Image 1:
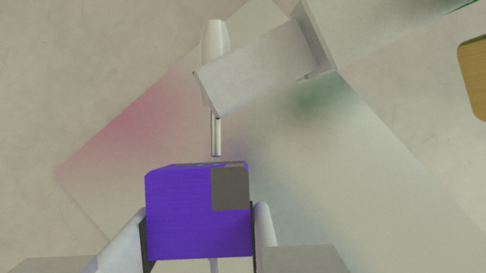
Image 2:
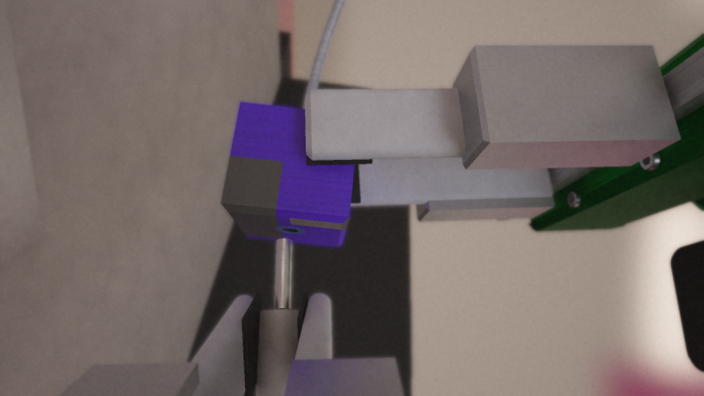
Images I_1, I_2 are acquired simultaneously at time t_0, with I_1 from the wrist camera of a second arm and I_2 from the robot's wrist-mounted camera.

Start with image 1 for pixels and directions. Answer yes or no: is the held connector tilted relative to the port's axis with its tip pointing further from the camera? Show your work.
If it were straight, the held connector would be seen about 87° from end-on
It's seen about 80° from end-on
Its rear end leans 87 - 80 = 7° nearer to the camera, so its tip points further from the camera
=> yes
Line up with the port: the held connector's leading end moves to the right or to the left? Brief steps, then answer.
Tip at (215, 156), port at (208, 164)
Gap along the axis ≈ 2.8 mm
Pushed straight in, it lands at (216, 164)
Its miss has a component of 7.9 px to the right
Scale that way ≈ 2.78 px/mm
Offset = 7.9 / 2.78 = 2.8 mm
=> left
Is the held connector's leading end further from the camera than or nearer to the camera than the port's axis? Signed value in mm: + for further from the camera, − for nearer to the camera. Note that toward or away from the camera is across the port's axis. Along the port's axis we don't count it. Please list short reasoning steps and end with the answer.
Image 1: tip at (215, 156), port at (208, 164)
Image 2: tip at (284, 238), port at (290, 230)
Let g be the gap along the axis, d the offset away from image 1's camera, and s the offset to the right in image 1
s ≈ 2.8 mm
In image 1 it looks 2.9 mm out along the axis: 1.0 g + 0.08 d = 2.9
In image 2 it looks -1.2 mm across the axis (right is positive): -0.98 d - 0.22 s = -1.2
Solving: g = 2.9 mm, d = 0.6 mm
=> 0.6
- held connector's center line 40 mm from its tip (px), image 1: (215, 43)
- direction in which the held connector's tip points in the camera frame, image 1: [0.00, 1.00, 0.10]
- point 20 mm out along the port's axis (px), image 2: (279, 308)
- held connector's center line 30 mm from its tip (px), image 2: (280, 365)
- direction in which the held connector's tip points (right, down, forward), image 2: [-0.03, -0.94, 0.34]
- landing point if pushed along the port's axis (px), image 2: (286, 227)
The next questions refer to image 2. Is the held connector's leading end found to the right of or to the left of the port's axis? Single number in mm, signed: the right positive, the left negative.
-1.2
